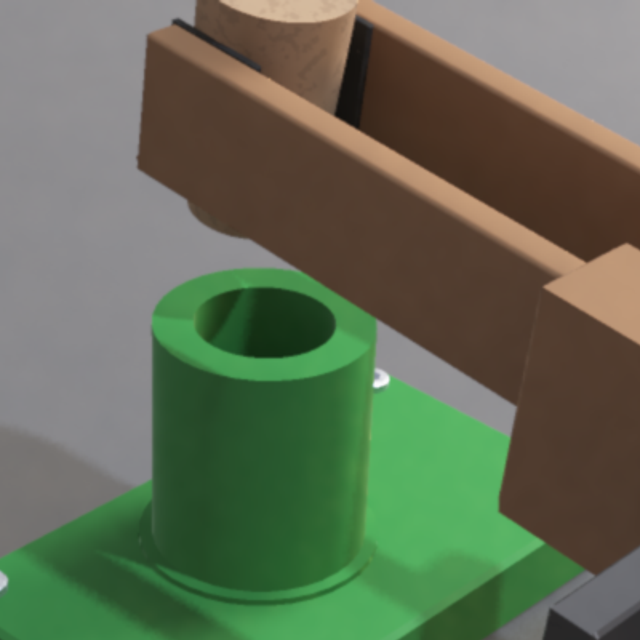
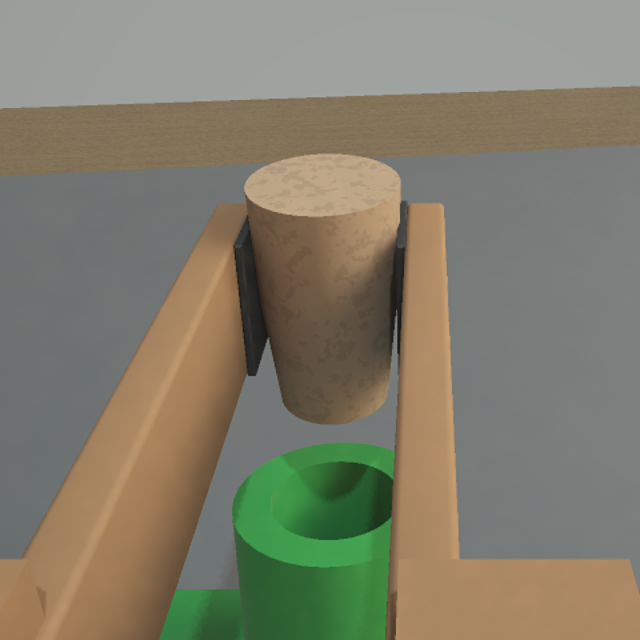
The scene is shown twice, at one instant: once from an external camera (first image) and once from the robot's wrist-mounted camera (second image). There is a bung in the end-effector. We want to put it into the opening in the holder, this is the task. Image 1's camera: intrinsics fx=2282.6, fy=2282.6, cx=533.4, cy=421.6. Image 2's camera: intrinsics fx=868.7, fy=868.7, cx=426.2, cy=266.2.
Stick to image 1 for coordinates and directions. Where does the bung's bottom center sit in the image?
(246, 206)
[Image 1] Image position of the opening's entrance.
(265, 321)
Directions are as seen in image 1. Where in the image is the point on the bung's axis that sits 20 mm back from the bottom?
(264, 83)
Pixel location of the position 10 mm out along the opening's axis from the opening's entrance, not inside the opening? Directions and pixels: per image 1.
(266, 261)
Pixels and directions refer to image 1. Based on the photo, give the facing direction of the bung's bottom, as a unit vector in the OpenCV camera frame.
[-0.20, 0.78, 0.59]
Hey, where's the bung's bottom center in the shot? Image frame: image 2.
(335, 390)
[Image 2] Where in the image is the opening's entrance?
(335, 498)
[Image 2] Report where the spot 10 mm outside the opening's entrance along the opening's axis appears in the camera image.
(333, 444)
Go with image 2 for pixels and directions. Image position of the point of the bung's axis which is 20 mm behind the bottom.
(328, 280)
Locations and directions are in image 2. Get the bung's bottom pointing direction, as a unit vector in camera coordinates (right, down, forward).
[0.00, 0.87, 0.49]
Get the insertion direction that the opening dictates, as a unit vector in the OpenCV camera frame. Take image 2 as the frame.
[0.00, 0.93, 0.36]
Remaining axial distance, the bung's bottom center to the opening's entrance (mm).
16.9 mm
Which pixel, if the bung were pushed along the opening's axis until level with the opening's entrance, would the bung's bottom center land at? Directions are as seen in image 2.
(339, 481)
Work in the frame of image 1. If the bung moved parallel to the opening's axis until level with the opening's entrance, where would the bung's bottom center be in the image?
(244, 310)
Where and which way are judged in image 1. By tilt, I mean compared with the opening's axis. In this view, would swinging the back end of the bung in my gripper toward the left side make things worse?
No
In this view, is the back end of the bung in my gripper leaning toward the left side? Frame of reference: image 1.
No
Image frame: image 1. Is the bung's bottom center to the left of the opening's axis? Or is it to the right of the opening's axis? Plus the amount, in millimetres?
Left, 3.1 mm
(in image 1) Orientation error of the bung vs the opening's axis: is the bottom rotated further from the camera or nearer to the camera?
Further
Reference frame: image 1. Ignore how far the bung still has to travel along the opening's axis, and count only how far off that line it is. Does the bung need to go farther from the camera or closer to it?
Closer to the camera, by 3.2 mm.
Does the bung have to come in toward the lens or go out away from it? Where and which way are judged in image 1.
in
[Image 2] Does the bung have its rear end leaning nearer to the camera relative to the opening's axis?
Yes
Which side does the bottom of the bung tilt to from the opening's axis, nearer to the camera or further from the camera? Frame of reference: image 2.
Further
